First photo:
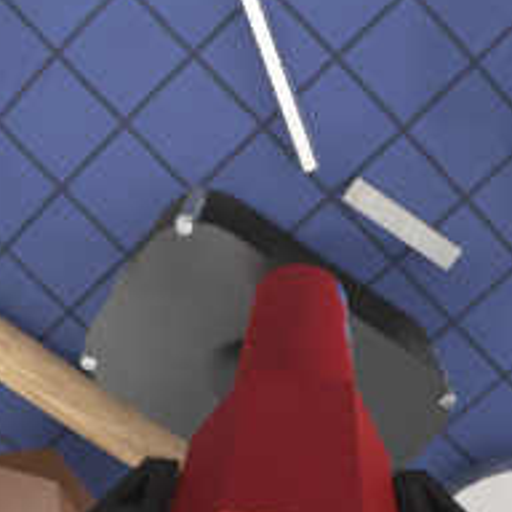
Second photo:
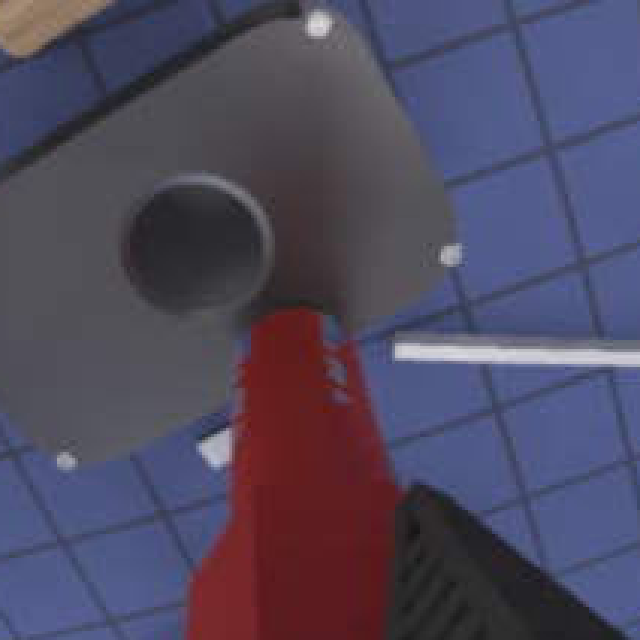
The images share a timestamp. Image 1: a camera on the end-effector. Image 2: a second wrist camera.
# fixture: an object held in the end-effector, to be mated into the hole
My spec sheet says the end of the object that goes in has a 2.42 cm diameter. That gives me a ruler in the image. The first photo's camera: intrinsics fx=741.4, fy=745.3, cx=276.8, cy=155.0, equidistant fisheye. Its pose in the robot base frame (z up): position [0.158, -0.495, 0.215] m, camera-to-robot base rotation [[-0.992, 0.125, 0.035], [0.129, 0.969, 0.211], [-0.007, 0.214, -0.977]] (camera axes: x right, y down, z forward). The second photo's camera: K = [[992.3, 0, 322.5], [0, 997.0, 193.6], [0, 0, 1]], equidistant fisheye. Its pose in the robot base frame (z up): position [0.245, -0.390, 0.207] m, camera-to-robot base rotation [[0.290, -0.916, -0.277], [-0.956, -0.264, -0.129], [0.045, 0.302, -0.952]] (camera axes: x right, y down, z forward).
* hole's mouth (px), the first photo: [256, 379]
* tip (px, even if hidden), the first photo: [299, 305]
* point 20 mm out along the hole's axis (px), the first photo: [253, 417]
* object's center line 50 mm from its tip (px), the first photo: [293, 404]
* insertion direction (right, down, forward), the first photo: [0.01, -0.21, 0.98]
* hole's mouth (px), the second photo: [195, 249]
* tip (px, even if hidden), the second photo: [295, 364]
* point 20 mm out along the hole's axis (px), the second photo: [186, 291]
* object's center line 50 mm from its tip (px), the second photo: [314, 512]
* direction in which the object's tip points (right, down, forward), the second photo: [-0.08, -0.27, 0.96]
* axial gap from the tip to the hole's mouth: 6 mm
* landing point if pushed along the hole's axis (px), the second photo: [294, 349]
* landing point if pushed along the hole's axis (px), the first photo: [299, 295]
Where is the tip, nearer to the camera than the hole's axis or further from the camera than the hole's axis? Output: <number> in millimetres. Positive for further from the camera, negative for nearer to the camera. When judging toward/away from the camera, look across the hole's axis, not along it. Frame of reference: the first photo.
-26
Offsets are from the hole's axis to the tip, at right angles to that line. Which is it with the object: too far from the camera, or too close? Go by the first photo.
Too close to the camera, 26 mm.
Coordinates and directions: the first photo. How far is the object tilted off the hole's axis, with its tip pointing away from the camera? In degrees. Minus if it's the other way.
1
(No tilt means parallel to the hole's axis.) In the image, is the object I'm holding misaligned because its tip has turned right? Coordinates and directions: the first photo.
Yes
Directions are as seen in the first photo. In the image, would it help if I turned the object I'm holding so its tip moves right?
No
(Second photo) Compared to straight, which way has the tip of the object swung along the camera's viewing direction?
Away from the camera
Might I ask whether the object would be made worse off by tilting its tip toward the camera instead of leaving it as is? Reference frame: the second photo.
No
